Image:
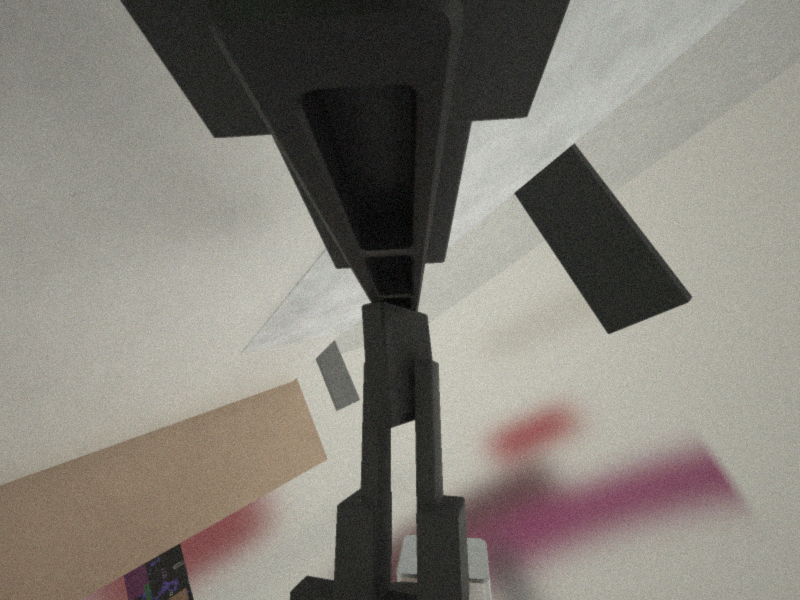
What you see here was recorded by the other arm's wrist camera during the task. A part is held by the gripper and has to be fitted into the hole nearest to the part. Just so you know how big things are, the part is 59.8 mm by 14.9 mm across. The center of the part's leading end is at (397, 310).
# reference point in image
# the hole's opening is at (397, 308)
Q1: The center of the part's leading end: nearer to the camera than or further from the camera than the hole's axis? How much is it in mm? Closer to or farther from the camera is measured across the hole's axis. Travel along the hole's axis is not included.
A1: Unclear from this view: probably between 4.0 mm nearer and 11.0 mm further. A closer look or another angle would help.

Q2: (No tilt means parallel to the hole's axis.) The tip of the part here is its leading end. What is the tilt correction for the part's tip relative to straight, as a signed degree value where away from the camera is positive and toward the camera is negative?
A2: -2°

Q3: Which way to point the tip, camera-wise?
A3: Toward the camera.

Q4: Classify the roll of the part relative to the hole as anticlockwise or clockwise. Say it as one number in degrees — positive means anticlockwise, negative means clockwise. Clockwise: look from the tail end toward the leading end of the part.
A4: +28

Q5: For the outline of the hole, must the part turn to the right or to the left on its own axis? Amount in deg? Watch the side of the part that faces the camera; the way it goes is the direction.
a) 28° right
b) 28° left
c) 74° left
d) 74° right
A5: a

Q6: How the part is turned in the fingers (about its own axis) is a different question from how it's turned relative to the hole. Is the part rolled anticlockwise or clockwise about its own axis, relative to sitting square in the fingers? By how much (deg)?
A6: 13° anticlockwise

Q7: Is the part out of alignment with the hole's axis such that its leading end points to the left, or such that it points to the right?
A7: left

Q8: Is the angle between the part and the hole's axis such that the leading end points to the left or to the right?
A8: left

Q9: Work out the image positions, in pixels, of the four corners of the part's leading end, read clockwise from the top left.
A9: (362, 304), (381, 300), (426, 314), (410, 317)

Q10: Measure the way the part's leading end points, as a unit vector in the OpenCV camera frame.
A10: [-0.09, -0.97, 0.24]

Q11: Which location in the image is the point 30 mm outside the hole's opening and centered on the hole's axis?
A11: (400, 357)

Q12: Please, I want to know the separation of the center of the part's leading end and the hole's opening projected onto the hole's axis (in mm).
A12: 0.9

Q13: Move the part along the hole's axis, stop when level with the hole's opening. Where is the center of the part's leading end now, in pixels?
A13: (397, 308)
